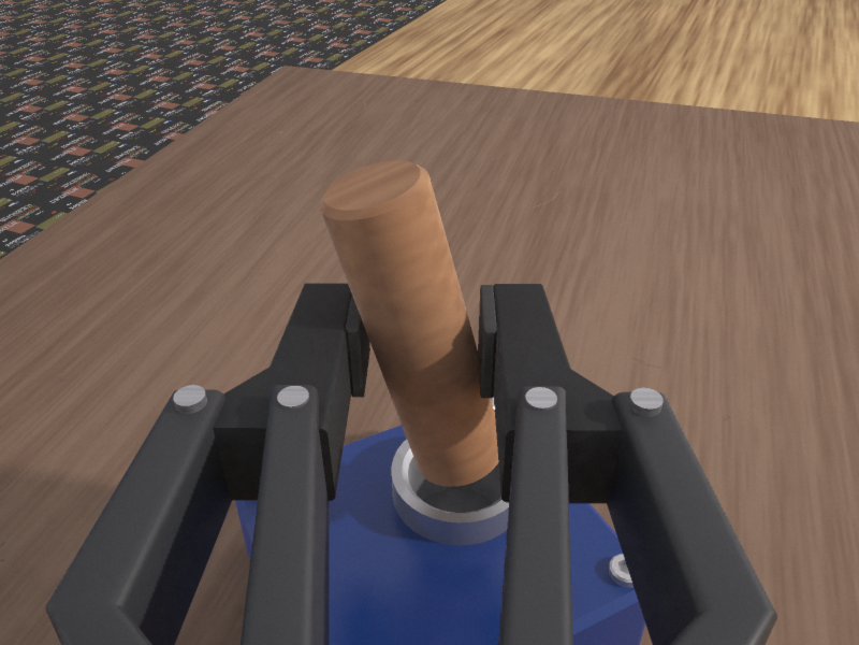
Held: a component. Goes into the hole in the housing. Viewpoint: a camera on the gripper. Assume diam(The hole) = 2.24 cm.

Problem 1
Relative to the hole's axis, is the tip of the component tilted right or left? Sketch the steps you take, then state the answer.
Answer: Tip at [460, 455]
50 mm back along its center line: [393, 250]
If it were straight, that would be at [465, 244]
The difference has a component of 72.2 px left
At about 5.98 px/mm, that's 72.2 / 5.98 = 12.1 mm
Its top leans asin(12.1 / 50) = 14° that way, so its tip points right
Answer: right
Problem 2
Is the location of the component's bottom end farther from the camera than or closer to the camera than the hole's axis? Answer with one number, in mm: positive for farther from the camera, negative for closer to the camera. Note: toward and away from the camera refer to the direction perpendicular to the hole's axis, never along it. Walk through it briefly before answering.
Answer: Tip at [460, 455], hole at [458, 468]
Gap along the axis ≈ 9.7 mm
Pushed straight in, it lands at [459, 487]
Its miss has a component of 19.5 px closer to the camera
Scale that way ≈ 3.51 px/mm
Offset = 19.5 / 3.51 = 5.6 mm
Answer: -5.6
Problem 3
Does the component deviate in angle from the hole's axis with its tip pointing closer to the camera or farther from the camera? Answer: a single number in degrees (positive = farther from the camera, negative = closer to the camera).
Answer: 0
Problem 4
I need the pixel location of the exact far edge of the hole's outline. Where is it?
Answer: [459, 432]
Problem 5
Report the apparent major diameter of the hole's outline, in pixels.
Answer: 102 px
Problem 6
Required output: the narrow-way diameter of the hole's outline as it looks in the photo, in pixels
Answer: 76 px
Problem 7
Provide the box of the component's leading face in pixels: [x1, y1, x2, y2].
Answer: [423, 428, 498, 486]
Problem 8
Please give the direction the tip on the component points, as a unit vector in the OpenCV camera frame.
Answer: [0.25, 0.79, 0.56]
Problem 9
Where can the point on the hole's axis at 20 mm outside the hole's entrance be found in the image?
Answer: [460, 400]
